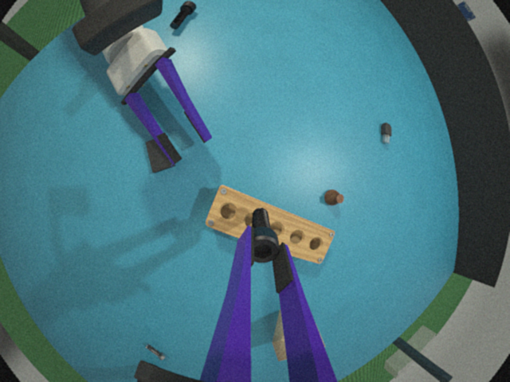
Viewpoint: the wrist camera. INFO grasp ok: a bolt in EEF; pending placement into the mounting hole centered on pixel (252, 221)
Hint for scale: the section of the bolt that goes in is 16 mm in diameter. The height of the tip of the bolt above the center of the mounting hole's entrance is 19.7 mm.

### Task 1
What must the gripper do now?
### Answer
Swing the bolt's rear end 10° right and 17° toward the top of the picture, pivoting on its tip. Move the bolt 4.1 mm left and 11.2 mm toward the bottom of the picture. Then push it straight in.
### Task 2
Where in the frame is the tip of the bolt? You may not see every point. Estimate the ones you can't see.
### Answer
(260, 214)
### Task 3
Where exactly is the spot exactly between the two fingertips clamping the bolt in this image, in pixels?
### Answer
(262, 241)
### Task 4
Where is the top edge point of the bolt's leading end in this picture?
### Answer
(260, 207)
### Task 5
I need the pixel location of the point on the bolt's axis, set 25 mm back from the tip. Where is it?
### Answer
(261, 227)
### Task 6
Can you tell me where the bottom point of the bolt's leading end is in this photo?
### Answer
(260, 221)
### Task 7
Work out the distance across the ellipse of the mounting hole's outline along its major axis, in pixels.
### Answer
15
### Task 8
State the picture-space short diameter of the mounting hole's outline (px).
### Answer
15
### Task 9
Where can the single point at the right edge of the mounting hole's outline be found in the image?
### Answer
(260, 221)
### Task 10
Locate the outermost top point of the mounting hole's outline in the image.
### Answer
(252, 214)
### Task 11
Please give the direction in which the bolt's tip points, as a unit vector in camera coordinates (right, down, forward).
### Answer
[0.00, -0.32, 0.95]
